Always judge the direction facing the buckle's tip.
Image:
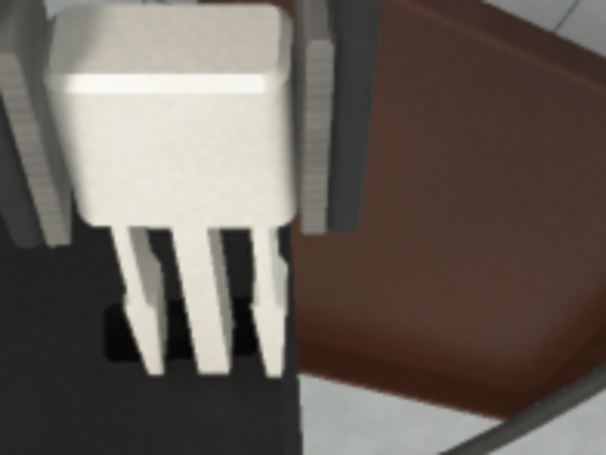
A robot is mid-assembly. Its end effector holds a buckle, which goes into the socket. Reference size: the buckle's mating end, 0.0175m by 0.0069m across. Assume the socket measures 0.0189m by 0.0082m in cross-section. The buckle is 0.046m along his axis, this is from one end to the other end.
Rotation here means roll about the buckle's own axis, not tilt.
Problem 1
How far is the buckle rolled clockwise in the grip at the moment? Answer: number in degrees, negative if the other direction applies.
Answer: -6
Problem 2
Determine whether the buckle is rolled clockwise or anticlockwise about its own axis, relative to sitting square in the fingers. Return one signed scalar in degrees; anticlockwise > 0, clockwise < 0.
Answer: +6
